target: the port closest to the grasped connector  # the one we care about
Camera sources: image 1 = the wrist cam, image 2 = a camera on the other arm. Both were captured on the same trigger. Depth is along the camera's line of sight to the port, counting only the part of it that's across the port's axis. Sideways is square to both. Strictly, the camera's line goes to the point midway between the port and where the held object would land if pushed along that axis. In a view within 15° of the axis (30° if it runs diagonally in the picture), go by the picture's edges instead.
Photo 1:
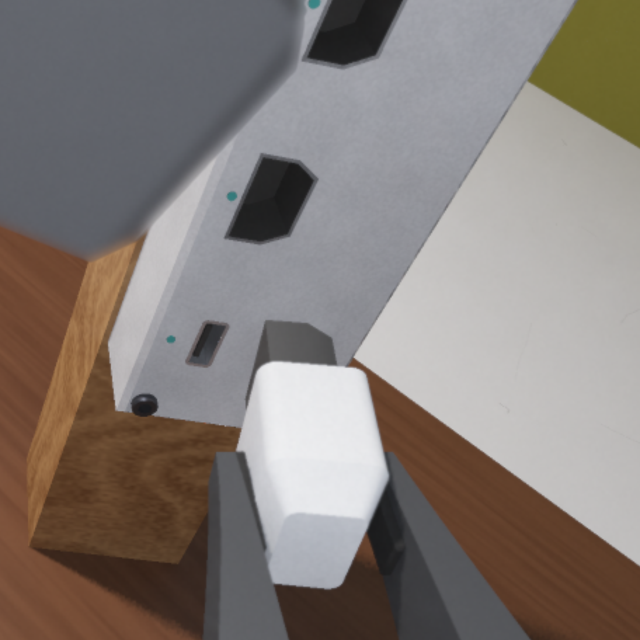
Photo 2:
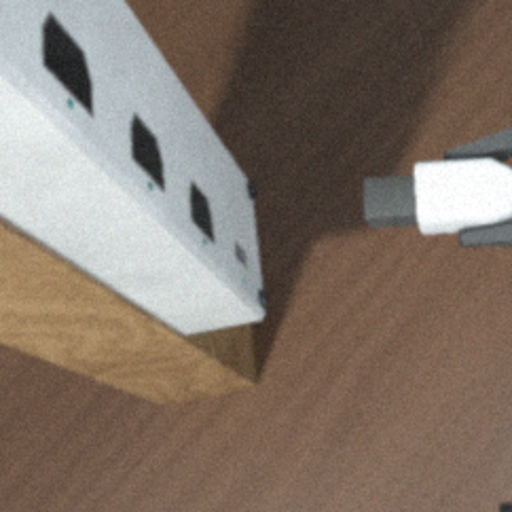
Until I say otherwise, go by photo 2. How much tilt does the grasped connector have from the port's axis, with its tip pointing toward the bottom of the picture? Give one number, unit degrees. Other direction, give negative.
-7

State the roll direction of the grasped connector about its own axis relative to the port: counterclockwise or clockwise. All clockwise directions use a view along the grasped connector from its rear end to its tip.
counterclockwise

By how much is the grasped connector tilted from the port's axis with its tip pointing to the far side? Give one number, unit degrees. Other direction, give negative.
2

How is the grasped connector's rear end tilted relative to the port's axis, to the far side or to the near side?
near side

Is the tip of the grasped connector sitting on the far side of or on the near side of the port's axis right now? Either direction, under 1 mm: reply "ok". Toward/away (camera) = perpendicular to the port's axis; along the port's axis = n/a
far side

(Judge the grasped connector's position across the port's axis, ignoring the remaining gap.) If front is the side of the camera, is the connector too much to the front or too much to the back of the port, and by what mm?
Too much to the back, 2.2 mm.
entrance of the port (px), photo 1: (272, 202)
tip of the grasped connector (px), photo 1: (288, 362)
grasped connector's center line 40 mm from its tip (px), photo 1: (314, 551)
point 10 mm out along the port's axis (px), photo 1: (283, 231)
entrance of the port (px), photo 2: (201, 211)
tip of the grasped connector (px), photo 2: (367, 203)
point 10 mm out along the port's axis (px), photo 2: (238, 204)
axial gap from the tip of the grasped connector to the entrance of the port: 43.8 mm
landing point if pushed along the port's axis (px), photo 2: (208, 233)
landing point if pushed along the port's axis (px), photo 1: (242, 217)

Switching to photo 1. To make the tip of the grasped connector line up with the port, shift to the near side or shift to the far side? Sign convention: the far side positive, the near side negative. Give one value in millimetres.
-0.7
